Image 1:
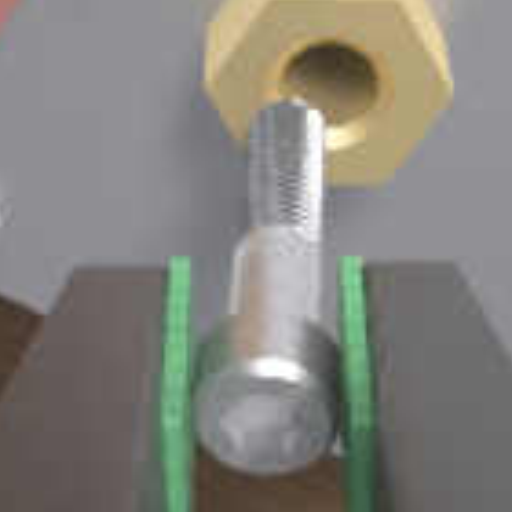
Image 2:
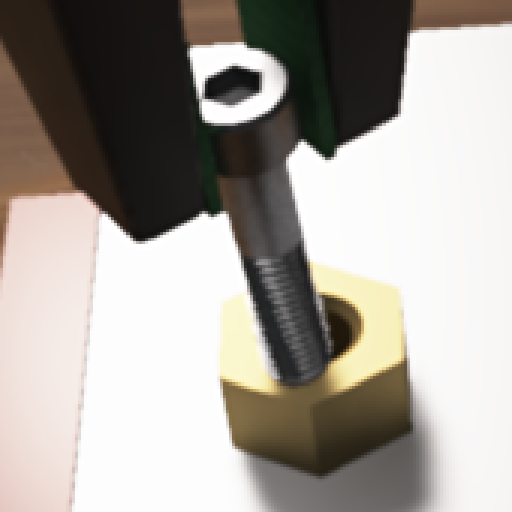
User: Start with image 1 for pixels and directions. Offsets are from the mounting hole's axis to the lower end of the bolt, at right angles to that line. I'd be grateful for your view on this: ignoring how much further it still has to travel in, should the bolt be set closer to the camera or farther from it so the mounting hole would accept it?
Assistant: closer

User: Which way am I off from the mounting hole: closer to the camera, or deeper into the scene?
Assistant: Deeper into the scene.

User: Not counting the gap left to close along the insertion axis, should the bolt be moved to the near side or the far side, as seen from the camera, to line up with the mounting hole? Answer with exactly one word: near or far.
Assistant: near

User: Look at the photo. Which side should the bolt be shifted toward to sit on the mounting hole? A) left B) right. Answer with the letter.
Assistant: B

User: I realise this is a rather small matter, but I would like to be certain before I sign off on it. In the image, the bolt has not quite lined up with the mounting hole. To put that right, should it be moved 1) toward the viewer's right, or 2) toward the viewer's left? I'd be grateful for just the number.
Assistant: 1

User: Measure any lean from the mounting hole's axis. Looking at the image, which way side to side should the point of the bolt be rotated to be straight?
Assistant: Left
